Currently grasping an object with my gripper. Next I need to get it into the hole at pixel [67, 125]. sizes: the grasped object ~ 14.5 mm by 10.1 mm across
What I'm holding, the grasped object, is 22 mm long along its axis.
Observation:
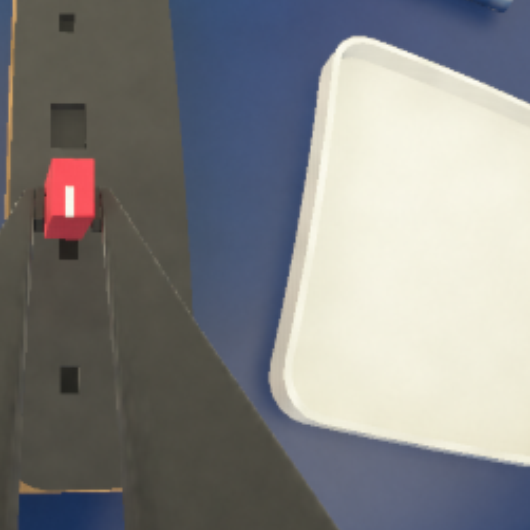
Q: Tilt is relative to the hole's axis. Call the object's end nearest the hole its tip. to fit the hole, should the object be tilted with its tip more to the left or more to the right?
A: right
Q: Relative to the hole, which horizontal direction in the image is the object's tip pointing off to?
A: Left
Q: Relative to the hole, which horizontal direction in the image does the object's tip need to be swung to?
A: Right
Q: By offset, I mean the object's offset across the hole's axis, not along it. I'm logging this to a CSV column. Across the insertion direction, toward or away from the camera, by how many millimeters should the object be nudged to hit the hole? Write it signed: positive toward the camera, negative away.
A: -32
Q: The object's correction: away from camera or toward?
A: Away from the camera.
